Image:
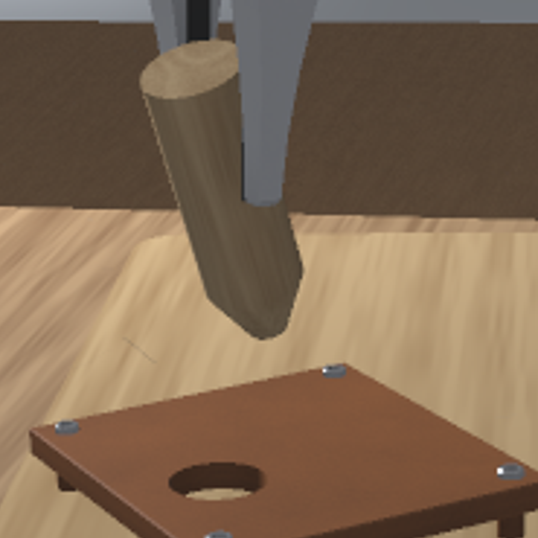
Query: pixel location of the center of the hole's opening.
(217, 480)

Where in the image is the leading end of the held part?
(268, 327)

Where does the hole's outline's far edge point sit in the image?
(217, 462)

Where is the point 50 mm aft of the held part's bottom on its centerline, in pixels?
(197, 88)

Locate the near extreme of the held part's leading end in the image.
(270, 338)

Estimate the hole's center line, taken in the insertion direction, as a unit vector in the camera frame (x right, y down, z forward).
[0.06, 0.93, 0.37]

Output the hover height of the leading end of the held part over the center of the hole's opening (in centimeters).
2.7 cm

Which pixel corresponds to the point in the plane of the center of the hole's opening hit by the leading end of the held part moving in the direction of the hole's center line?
(273, 468)

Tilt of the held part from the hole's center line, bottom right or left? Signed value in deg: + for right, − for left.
12.2

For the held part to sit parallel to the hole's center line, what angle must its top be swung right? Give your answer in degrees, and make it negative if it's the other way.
12.2

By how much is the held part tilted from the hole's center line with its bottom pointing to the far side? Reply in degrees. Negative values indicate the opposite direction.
16.4

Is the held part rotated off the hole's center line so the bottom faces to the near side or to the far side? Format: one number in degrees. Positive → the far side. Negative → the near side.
16.4

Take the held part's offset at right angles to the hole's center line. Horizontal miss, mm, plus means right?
10 mm

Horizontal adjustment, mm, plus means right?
-10 mm

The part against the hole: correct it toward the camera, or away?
toward the camera

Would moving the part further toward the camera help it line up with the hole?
Yes
